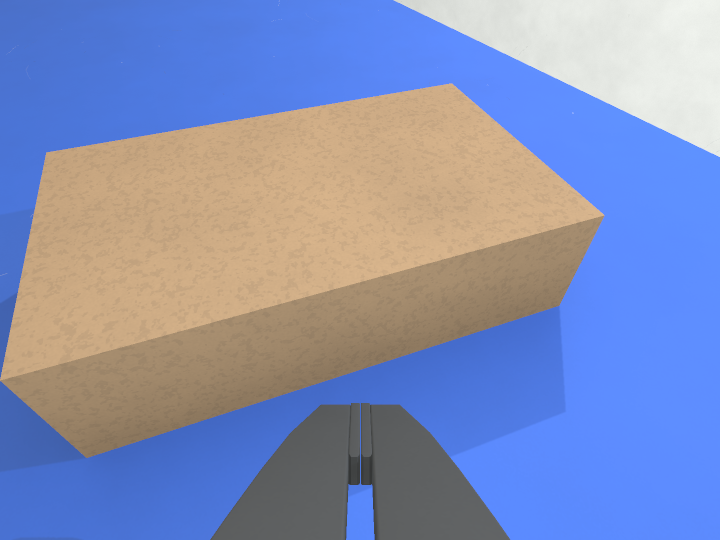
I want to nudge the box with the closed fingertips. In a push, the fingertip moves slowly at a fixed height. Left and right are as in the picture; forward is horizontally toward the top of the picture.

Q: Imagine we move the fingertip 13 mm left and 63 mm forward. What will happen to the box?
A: It slides along with almost no turn.

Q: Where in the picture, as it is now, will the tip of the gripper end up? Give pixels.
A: [319, 232]
